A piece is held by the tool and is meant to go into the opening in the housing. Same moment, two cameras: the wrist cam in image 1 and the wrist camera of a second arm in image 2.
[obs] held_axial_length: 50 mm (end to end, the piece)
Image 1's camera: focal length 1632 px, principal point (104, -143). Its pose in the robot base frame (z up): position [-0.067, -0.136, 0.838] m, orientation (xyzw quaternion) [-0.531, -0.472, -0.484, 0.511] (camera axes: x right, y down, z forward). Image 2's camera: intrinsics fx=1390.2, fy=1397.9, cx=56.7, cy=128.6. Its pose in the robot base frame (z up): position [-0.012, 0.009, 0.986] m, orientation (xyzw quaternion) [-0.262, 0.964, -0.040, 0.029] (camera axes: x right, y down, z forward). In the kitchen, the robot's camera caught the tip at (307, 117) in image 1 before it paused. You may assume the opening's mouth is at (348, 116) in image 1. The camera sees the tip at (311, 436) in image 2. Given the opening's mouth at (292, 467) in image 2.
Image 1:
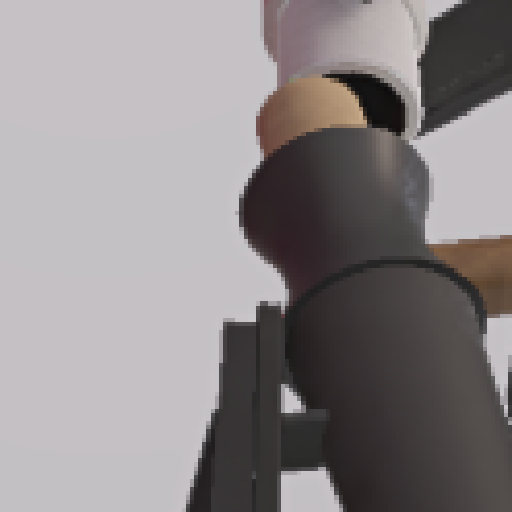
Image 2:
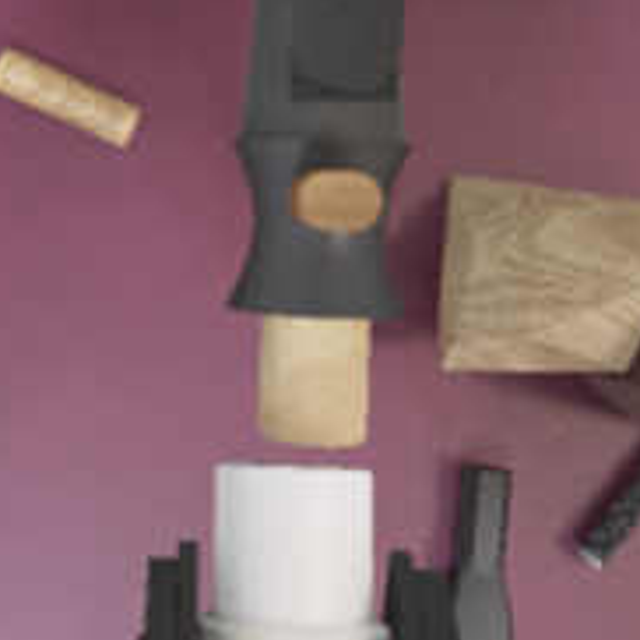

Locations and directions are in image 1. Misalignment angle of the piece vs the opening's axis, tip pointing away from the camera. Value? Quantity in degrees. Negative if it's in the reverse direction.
0
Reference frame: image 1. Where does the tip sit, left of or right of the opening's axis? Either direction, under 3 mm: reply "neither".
left
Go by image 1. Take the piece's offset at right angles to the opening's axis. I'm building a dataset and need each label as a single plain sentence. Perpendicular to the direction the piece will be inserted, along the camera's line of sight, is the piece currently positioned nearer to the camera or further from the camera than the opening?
It is positioned nearer to the camera.
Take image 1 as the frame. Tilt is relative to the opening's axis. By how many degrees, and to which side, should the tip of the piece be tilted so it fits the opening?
12° to the right
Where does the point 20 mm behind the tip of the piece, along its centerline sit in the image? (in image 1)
(358, 272)
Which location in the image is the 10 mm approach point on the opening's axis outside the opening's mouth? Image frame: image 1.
(352, 189)
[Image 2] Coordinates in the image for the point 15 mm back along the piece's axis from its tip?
(316, 273)
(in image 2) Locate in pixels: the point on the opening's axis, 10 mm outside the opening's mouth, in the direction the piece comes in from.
(292, 354)
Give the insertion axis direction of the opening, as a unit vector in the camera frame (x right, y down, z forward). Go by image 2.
[-0.04, 0.97, -0.22]
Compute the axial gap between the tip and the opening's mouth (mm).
2.8
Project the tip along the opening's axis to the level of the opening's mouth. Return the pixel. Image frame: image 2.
(311, 467)
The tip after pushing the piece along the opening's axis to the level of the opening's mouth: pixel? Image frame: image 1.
(306, 98)
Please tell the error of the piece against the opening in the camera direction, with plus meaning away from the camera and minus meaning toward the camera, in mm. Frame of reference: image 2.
+4.2 mm
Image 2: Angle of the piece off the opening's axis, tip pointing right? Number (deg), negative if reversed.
-2
